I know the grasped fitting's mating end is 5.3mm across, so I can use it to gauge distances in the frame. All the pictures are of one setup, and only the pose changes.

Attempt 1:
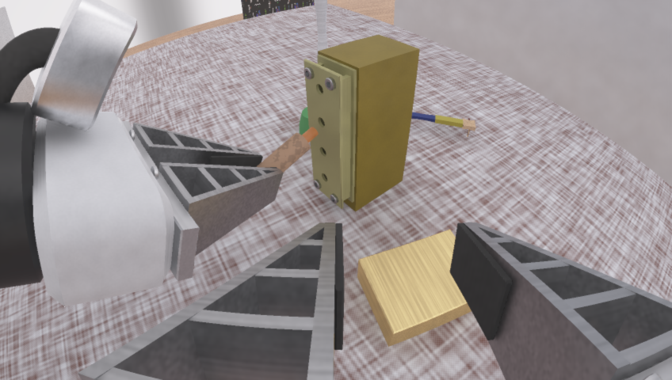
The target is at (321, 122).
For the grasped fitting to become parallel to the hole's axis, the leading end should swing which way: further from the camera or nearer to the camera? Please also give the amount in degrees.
further, 7°

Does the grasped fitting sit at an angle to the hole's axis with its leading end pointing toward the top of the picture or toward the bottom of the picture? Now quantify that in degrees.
up, 14°

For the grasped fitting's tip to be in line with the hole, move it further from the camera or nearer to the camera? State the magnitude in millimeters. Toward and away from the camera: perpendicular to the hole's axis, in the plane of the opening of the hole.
nearer, 2.4 mm

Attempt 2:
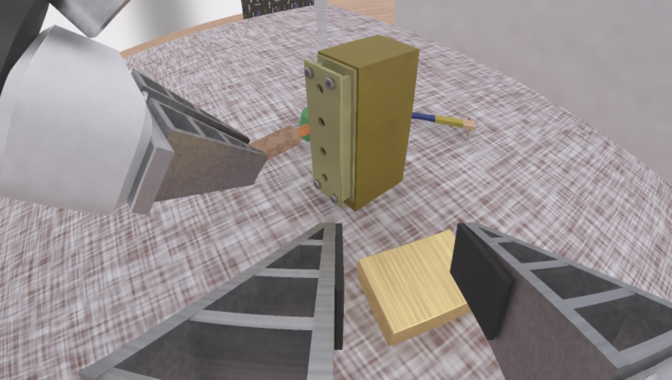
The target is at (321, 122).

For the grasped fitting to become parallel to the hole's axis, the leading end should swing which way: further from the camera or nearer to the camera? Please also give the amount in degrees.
0°

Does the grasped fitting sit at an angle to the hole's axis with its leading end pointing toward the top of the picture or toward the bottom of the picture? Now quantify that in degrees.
0°

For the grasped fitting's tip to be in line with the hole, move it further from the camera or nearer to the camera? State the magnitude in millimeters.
0.0 mm

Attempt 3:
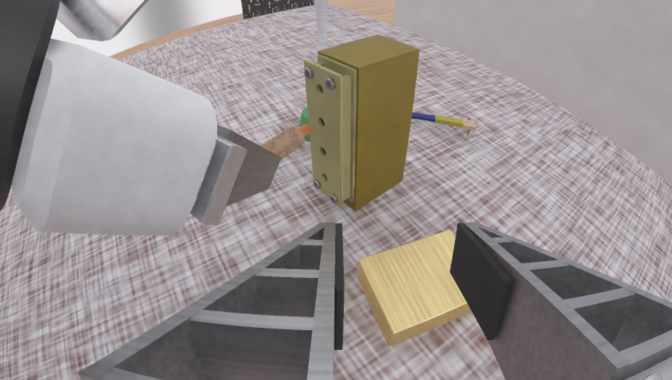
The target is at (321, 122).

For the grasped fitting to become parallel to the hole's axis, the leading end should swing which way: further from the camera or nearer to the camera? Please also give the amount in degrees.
nearer, 9°

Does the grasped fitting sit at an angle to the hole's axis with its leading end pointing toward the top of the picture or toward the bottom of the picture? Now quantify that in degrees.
up, 7°

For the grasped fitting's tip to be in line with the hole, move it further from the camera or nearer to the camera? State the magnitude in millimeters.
nearer, 1.4 mm

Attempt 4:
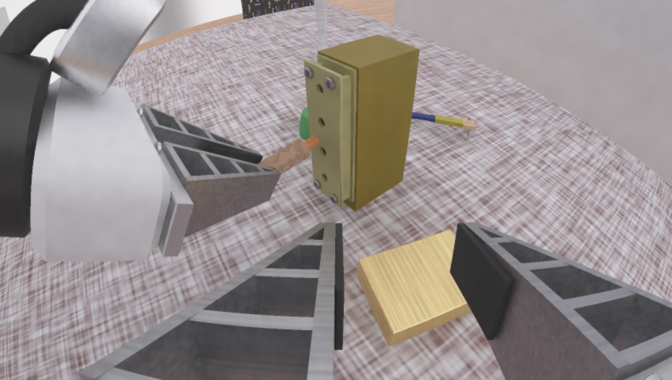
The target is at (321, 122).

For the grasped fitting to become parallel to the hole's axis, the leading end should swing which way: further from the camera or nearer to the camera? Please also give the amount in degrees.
further, 4°

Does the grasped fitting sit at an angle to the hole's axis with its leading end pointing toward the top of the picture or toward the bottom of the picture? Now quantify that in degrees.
up, 5°

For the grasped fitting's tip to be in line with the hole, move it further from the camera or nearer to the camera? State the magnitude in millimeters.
nearer, 6.2 mm

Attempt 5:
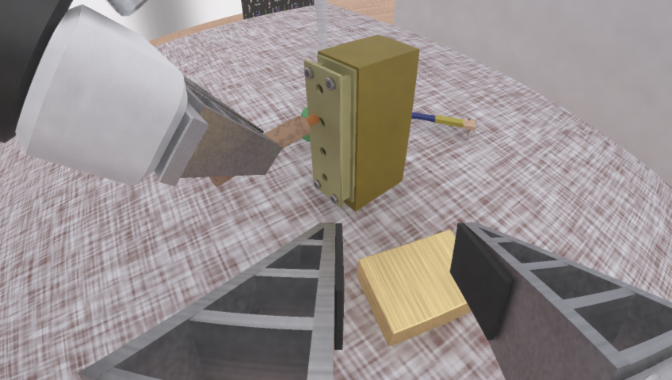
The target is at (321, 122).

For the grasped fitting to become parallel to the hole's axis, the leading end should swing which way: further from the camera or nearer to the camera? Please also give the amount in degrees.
nearer, 1°

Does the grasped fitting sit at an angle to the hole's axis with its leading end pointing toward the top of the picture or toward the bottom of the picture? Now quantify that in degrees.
up, 3°

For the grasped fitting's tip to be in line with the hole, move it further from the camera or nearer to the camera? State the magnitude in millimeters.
nearer, 2.4 mm

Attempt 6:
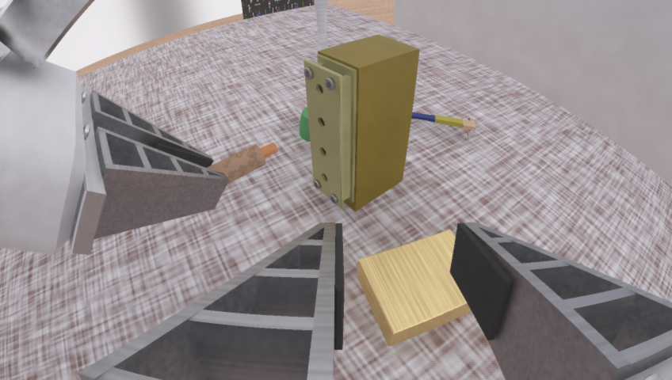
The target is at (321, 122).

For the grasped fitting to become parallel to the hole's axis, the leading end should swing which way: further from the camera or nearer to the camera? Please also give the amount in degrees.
0°

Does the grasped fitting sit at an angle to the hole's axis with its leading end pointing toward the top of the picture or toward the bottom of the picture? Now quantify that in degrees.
0°

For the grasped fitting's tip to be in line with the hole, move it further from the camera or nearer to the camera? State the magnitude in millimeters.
further, 0.6 mm

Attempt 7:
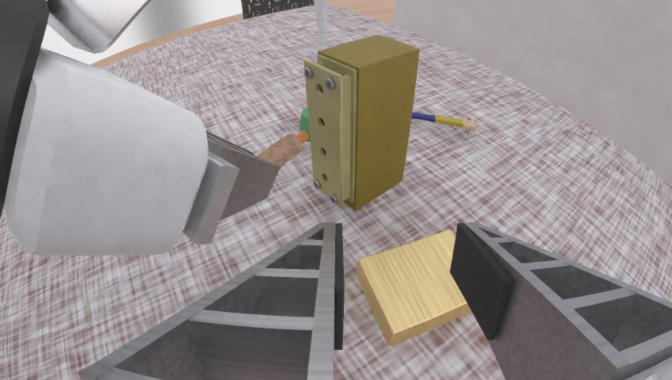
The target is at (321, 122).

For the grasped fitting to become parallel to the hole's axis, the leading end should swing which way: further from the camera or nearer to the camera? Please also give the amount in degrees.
nearer, 11°

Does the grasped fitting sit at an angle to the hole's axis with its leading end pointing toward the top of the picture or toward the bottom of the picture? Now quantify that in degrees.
up, 8°

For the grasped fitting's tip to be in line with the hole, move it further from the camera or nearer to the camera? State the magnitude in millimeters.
nearer, 1.7 mm

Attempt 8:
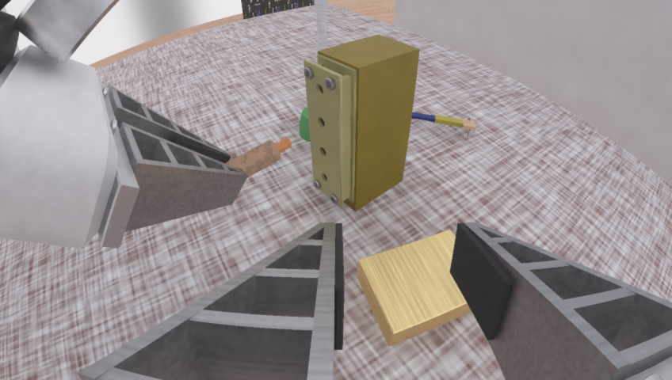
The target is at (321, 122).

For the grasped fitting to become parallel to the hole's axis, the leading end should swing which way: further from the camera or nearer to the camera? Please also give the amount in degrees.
nearer, 1°

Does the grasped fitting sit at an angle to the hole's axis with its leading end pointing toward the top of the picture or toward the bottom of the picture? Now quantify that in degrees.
up, 2°

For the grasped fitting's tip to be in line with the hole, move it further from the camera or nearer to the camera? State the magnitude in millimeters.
nearer, 1.4 mm
